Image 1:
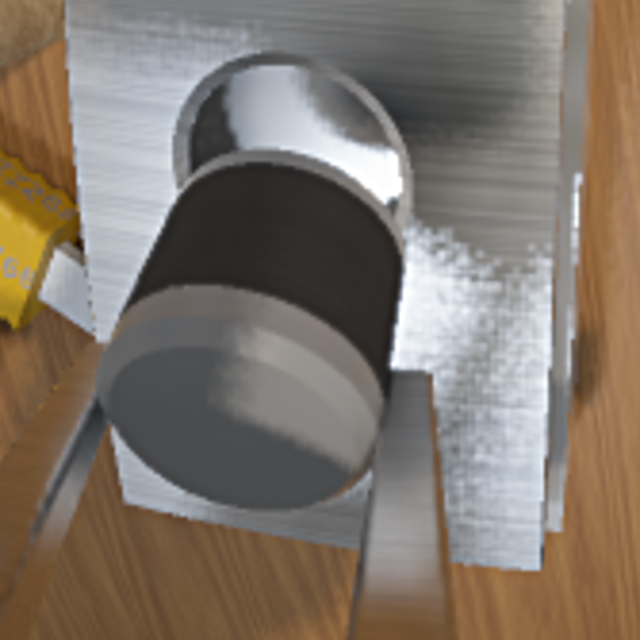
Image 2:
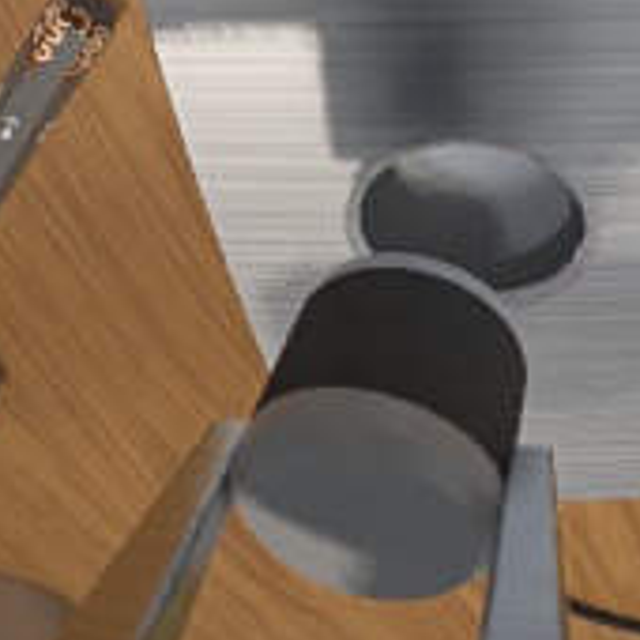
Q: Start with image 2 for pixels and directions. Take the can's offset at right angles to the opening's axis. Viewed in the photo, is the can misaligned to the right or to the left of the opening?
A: Left

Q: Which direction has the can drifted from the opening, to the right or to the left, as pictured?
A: It has drifted to the left.

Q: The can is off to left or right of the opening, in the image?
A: Left

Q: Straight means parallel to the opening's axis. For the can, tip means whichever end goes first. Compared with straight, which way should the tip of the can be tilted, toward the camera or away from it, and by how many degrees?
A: Toward the camera, 13°

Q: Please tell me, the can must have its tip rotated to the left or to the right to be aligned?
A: To the left.
